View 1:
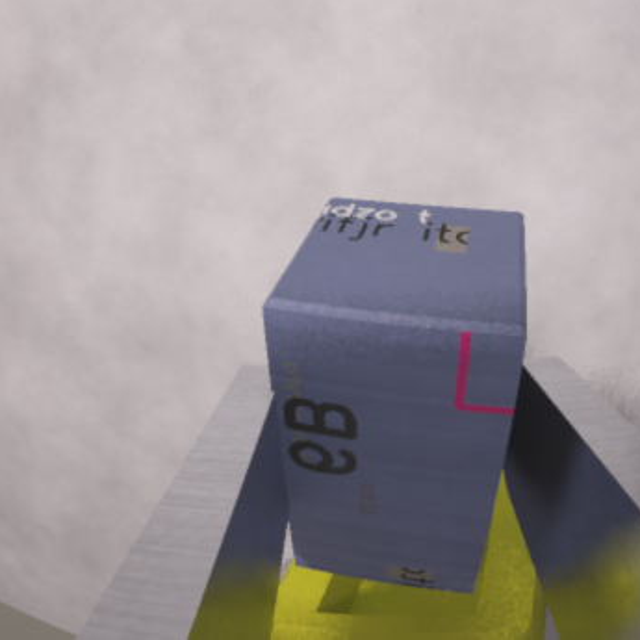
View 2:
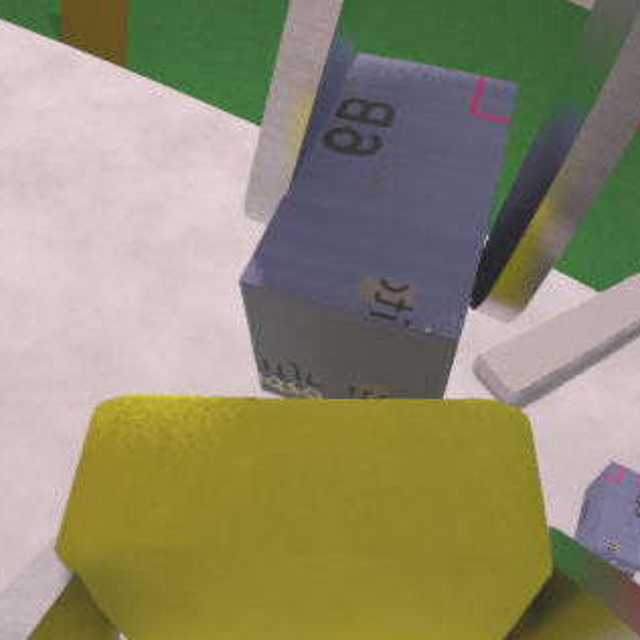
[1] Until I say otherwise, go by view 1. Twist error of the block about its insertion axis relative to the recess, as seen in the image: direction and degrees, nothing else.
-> counterclockwise 2°
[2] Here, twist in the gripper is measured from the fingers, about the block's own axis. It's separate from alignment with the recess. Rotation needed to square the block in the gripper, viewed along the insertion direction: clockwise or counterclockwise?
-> Counterclockwise
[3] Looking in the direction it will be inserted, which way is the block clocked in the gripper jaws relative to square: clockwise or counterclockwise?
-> Clockwise
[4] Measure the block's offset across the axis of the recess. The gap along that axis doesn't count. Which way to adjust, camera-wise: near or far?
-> Far.
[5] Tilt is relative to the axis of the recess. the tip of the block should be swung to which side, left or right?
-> right
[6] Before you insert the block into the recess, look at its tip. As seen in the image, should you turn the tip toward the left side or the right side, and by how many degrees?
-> The right side, 12 degrees
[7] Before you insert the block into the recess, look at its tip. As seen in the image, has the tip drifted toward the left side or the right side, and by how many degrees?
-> The left side, 12 degrees
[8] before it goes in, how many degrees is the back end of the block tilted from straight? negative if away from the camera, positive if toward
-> +16°
